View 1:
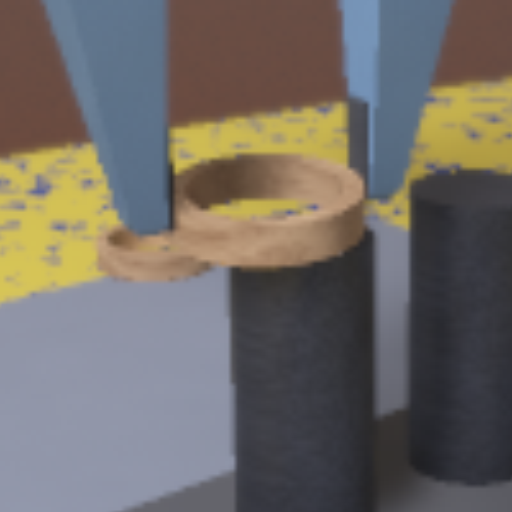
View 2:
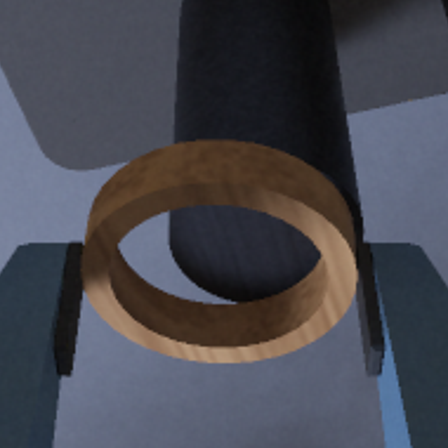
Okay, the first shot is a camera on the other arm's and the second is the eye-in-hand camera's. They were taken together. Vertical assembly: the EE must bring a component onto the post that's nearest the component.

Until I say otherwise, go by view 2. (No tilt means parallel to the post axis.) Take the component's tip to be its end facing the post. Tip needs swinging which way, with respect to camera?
Away from the camera.
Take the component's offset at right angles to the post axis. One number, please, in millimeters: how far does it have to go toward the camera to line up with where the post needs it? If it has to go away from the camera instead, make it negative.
-1.8 mm
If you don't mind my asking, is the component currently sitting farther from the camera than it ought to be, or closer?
closer
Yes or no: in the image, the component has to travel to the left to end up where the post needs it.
No
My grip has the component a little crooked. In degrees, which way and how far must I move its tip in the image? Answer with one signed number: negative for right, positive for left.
2°
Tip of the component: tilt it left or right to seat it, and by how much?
Left by 2°
